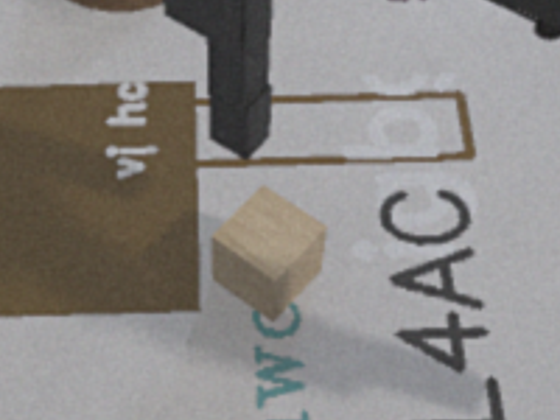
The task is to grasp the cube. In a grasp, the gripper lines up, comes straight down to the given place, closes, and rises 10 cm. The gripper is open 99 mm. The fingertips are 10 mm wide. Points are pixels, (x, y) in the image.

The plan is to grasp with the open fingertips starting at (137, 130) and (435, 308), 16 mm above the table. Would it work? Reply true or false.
true
